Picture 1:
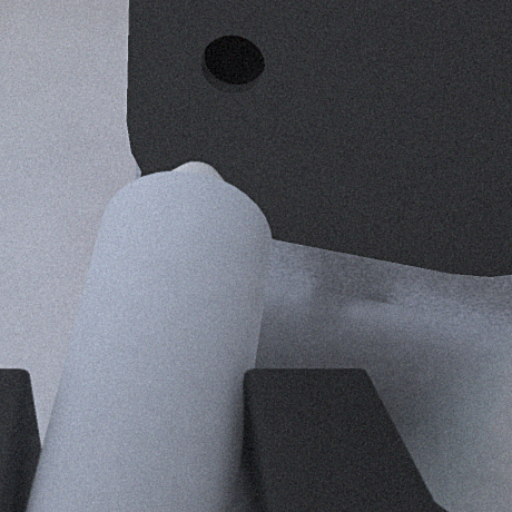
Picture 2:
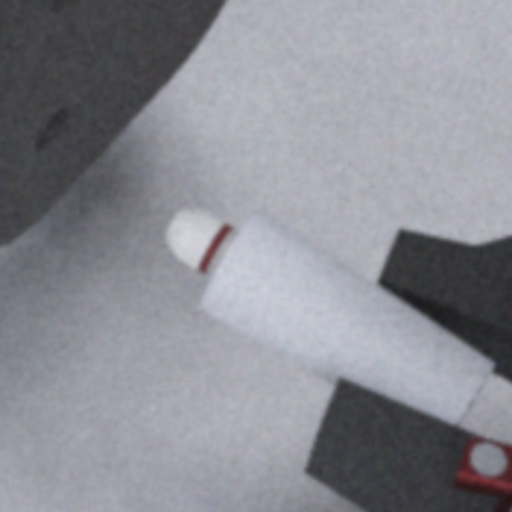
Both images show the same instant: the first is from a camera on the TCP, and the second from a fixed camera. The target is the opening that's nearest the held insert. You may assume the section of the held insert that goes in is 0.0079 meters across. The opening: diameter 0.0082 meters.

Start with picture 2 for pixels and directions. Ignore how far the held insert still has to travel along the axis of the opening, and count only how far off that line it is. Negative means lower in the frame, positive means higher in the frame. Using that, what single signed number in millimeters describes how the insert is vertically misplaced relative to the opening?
-1 mm
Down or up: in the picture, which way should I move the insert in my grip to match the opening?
up
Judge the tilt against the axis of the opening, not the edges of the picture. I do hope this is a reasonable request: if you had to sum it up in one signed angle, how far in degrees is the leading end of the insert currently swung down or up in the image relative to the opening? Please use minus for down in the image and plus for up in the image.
-4°
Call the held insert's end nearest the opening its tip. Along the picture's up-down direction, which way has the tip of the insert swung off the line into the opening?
Downward
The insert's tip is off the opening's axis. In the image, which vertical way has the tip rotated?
Down
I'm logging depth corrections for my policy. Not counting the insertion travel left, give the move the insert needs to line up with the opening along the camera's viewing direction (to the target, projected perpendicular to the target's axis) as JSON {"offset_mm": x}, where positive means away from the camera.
{"offset_mm": -1}
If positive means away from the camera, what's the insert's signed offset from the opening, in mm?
+1 mm
